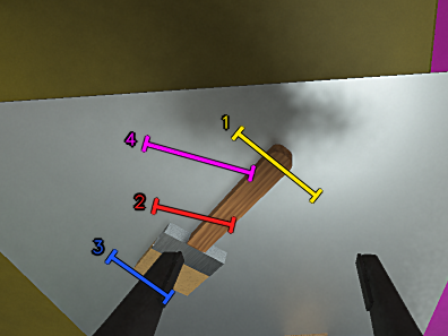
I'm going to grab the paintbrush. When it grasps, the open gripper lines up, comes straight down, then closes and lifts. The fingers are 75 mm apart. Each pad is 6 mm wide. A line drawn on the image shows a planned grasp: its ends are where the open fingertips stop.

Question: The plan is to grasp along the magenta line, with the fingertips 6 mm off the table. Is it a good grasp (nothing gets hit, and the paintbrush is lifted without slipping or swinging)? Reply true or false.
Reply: false
